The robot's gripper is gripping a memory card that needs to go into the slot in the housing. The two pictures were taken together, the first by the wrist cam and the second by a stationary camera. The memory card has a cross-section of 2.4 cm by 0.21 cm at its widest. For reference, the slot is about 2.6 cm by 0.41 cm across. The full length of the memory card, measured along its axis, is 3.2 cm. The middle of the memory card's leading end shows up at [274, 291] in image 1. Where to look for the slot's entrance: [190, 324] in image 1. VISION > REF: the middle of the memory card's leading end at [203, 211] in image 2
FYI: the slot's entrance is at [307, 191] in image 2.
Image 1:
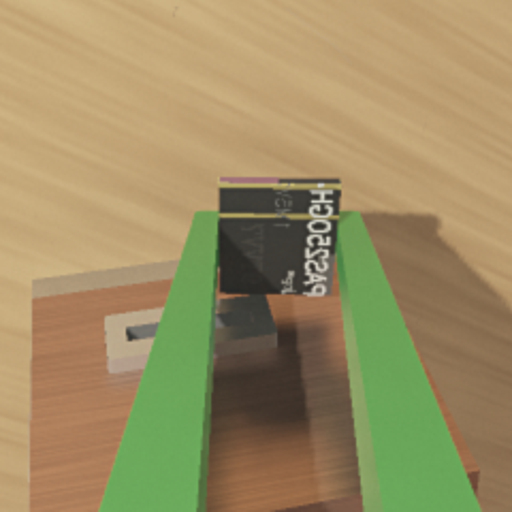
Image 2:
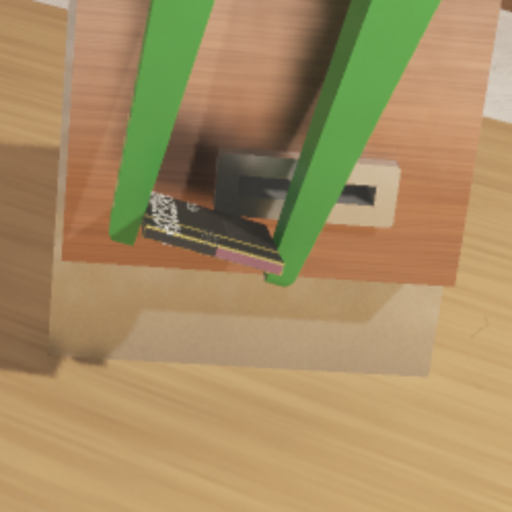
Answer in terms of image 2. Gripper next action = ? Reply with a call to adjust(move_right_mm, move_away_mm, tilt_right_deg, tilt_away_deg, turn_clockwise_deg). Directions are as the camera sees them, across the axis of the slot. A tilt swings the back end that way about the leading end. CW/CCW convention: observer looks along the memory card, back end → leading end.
adjust(19.9, -0.4, -3, 9, -12)
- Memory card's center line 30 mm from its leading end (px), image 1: [279, 188]
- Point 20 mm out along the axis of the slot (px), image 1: [187, 244]
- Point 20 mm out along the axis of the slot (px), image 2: [318, 230]
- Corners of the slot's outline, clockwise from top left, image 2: [239, 175], [376, 186], [374, 206], [237, 196]
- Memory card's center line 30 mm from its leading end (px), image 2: [213, 248]
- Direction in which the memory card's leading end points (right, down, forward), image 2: [-0.15, -0.20, 0.97]
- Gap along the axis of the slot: 0.1 cm
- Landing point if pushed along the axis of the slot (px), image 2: [202, 210]
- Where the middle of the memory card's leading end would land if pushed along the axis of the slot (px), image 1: [274, 293]
